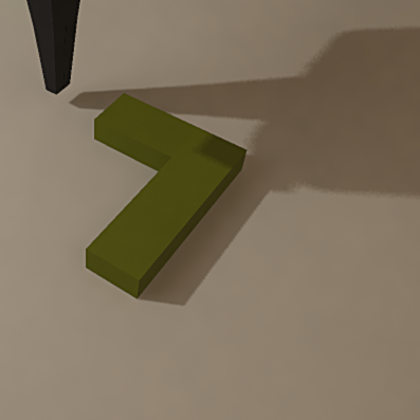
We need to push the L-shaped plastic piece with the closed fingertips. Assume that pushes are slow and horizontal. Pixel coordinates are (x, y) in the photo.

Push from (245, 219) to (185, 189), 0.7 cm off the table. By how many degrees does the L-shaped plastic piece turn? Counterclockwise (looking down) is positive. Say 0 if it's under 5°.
0
